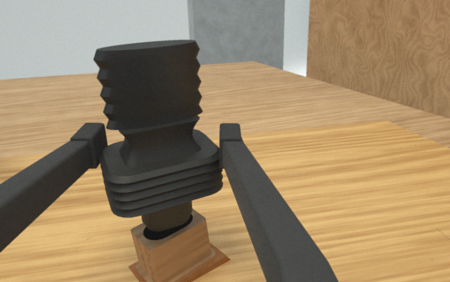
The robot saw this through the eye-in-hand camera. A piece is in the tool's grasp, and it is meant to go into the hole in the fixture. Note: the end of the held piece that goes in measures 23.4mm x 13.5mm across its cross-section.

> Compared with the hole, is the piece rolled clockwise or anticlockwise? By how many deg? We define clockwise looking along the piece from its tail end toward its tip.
clockwise, 13 degrees
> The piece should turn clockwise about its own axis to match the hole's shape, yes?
no
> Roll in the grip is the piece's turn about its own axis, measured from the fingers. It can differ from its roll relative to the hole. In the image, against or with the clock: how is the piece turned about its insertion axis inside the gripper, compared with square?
against the clock
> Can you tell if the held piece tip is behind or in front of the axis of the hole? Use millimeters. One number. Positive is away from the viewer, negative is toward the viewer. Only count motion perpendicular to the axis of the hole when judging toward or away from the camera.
-3.3
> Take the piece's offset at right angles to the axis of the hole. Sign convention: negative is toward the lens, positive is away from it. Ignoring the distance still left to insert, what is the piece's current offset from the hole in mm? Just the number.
-3.3
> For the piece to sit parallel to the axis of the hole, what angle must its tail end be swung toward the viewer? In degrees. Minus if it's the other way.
-4
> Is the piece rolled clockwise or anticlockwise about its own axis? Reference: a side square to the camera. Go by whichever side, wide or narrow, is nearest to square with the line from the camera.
anticlockwise
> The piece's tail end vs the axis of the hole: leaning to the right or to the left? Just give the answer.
right
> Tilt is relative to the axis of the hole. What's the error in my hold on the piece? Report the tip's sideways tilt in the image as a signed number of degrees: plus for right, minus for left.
-4°
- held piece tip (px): [168, 220]
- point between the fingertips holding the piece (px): [163, 137]
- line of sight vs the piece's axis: 52 degrees
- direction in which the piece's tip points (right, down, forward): [0.01, 0.90, 0.43]
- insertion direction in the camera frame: [0.10, 0.91, 0.39]
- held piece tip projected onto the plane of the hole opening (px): [169, 228]
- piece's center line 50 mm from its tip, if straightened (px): [146, 119]
